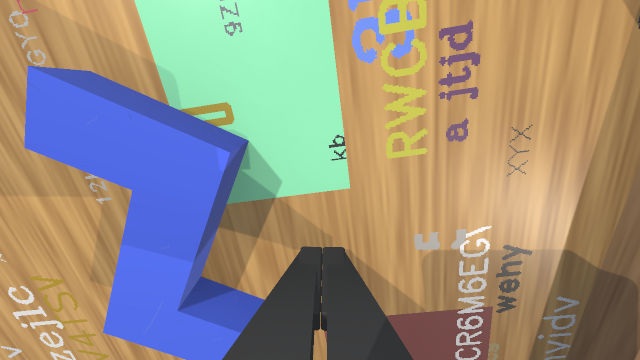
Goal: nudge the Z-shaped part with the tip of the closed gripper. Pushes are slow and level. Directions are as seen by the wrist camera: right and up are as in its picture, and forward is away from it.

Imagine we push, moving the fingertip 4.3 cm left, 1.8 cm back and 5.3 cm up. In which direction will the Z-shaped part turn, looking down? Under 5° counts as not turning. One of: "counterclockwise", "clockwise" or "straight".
counterclockwise

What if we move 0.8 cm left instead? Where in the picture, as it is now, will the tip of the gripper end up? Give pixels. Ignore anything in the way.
[303, 253]

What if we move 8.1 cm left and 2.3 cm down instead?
[136, 307]

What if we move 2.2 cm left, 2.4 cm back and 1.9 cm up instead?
[259, 219]
